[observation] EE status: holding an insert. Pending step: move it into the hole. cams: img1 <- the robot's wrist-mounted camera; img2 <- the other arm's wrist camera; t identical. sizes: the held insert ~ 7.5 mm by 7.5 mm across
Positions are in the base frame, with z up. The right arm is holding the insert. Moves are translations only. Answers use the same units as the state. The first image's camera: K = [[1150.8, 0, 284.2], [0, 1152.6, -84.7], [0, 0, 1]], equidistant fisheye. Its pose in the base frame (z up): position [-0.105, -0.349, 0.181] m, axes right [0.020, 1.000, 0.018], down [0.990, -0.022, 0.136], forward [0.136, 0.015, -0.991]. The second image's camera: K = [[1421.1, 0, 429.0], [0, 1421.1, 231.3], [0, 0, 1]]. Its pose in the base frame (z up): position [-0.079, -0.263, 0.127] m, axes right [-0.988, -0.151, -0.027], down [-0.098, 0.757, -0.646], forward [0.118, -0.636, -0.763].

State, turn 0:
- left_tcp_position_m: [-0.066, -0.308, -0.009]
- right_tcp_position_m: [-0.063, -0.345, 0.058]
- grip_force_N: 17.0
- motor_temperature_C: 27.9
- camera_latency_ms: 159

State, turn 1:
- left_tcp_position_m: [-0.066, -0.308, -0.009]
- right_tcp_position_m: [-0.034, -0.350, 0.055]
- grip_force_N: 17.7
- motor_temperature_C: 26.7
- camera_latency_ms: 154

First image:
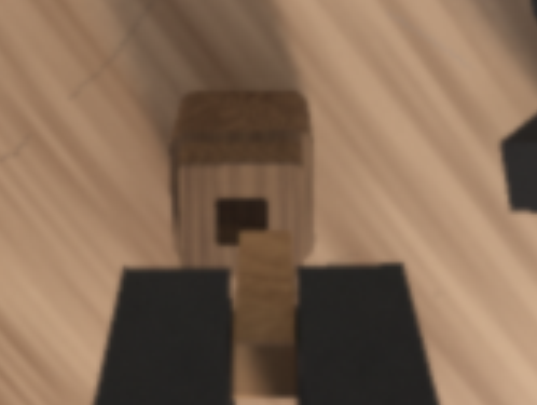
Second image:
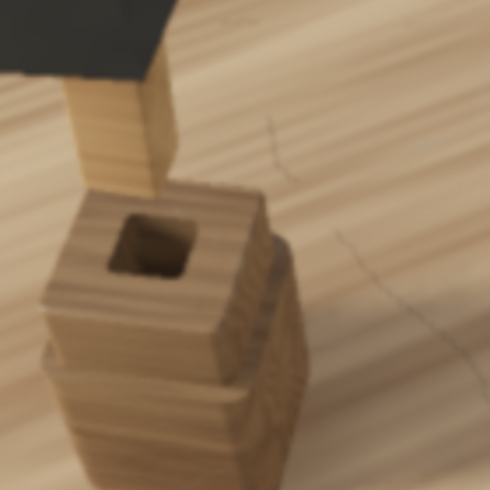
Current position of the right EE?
[-0.034, -0.350, 0.055]
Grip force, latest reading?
17.7 N
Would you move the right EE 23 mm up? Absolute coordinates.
[-0.034, -0.350, 0.078]
